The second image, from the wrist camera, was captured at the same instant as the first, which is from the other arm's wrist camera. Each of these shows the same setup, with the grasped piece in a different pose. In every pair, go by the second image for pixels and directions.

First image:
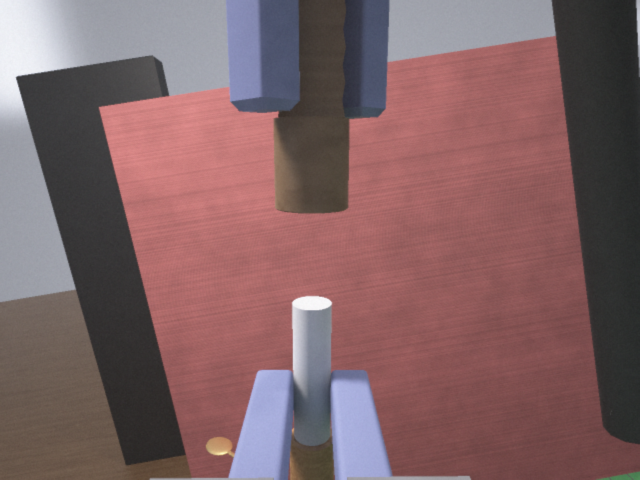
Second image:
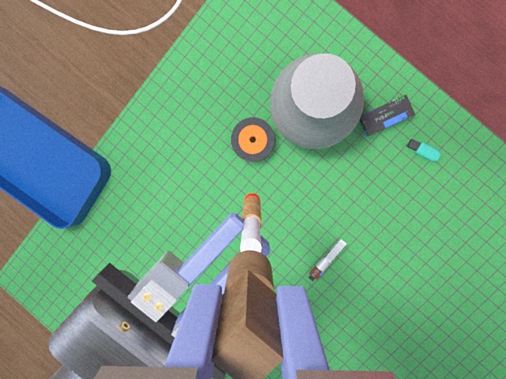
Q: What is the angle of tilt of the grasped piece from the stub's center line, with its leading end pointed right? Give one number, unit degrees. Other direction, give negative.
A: 0.0
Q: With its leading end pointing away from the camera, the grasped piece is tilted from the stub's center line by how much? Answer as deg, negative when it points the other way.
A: 0.0
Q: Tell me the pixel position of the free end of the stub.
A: (250, 248)
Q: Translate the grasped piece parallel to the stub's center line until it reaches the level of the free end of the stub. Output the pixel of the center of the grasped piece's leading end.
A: (250, 248)
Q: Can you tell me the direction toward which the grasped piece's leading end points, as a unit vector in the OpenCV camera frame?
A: [0.00, -0.20, 0.98]

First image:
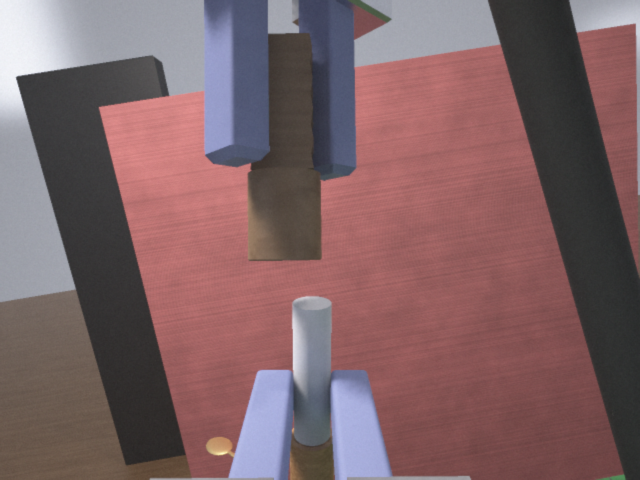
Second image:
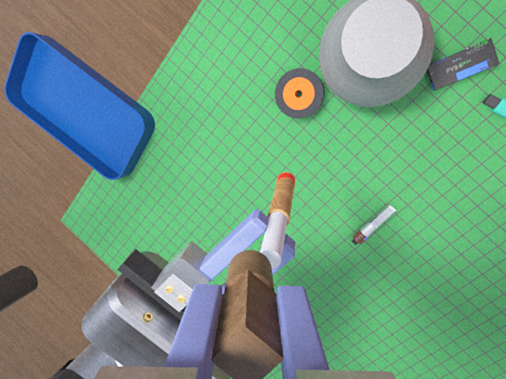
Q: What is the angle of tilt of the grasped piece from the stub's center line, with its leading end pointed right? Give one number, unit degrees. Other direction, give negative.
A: -6.7
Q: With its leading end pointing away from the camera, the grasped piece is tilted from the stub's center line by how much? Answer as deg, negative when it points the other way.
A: 12.8
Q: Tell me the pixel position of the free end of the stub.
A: (269, 259)
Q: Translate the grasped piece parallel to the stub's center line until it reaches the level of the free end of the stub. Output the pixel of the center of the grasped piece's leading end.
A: (254, 253)
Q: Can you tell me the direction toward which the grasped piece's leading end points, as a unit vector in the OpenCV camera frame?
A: [0.00, -0.20, 0.98]
